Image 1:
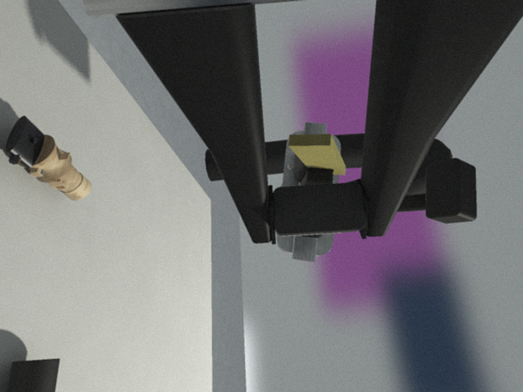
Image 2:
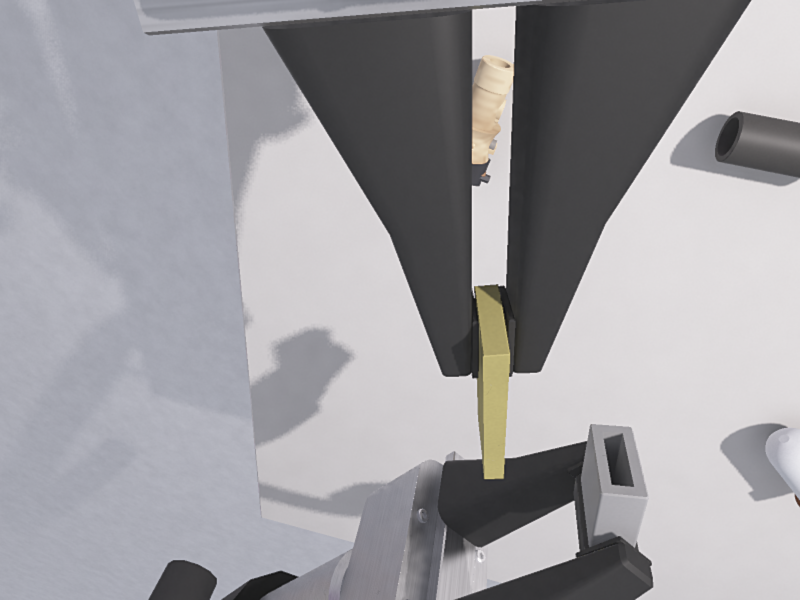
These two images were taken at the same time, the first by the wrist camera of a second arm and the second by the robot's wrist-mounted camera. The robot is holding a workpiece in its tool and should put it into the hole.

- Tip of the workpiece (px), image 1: (309, 139)
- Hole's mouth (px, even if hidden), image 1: (310, 219)
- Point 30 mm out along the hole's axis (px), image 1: (304, 227)
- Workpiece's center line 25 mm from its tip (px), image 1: (319, 155)
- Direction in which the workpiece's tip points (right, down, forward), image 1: [-0.33, -0.16, -0.93]
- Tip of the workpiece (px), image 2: (490, 447)
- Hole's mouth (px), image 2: (617, 457)
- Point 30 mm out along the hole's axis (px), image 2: (635, 372)
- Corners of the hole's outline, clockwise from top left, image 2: (602, 431), (622, 433), (634, 487), (611, 484)
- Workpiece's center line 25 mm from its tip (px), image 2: (490, 401)
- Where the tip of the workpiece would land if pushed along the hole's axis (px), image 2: (489, 454)
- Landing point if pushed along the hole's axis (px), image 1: (309, 137)
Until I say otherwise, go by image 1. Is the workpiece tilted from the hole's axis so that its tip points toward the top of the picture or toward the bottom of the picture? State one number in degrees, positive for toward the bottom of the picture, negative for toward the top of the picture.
+1
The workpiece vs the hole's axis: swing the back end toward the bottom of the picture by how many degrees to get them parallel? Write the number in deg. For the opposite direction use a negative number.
+1
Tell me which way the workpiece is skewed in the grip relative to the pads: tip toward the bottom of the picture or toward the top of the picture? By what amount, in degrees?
3° down
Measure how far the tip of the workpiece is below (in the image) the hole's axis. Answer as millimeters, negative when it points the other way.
-33.8
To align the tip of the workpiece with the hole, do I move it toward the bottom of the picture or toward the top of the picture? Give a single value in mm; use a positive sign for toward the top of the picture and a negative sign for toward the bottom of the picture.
-33.8
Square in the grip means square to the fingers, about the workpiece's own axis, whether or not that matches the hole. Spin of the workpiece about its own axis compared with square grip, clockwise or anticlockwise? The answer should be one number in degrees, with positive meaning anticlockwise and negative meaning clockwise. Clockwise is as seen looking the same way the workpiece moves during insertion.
-1
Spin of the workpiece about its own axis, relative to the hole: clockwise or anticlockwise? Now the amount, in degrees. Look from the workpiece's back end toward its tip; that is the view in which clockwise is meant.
9° anticlockwise
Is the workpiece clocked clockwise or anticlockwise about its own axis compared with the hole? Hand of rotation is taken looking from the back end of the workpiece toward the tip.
Anticlockwise
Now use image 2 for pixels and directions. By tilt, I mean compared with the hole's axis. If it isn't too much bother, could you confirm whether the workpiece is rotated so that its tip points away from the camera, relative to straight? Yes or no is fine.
Yes
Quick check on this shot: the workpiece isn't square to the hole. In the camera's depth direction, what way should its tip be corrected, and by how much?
Toward the camera, 16°
